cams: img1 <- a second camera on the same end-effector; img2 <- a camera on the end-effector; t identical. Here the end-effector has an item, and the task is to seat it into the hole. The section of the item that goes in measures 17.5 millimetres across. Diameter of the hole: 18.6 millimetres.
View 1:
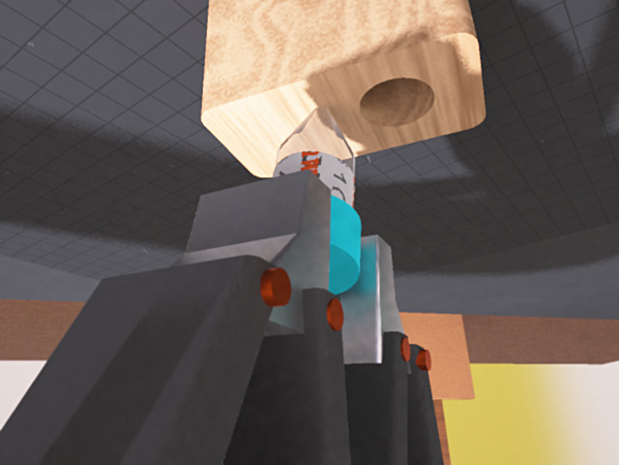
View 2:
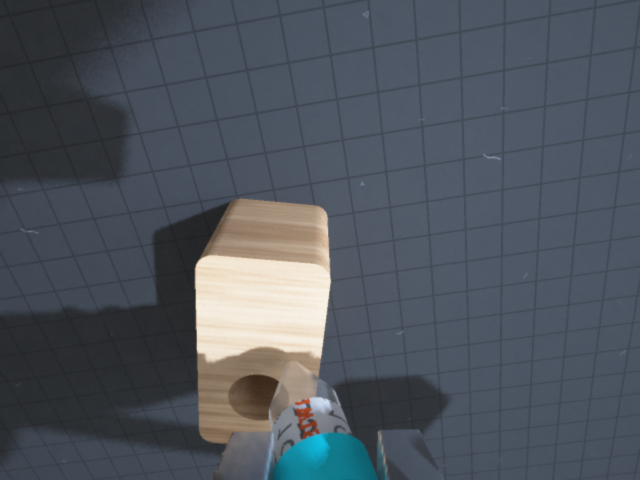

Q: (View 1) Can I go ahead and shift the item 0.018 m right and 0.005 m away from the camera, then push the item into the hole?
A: No. Tilt the item's tail end 5.3° right and 12.6° away from the camera, pivoting on its tip. Then make that move, and push it straight in.
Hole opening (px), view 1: [396, 104]
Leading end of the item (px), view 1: [321, 113]
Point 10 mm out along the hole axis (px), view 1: [401, 137]
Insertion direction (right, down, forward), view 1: [-0.04, -0.91, 0.41]
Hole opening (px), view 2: [258, 398]
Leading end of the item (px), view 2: [292, 367]
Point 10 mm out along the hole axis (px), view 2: [254, 424]
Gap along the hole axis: 0.004 m
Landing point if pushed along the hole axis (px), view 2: [293, 357]
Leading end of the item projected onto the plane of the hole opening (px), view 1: [320, 99]
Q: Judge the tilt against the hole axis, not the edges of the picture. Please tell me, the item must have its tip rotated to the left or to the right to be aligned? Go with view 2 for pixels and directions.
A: To the right.
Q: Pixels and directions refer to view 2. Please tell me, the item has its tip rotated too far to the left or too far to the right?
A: Too far to the left.
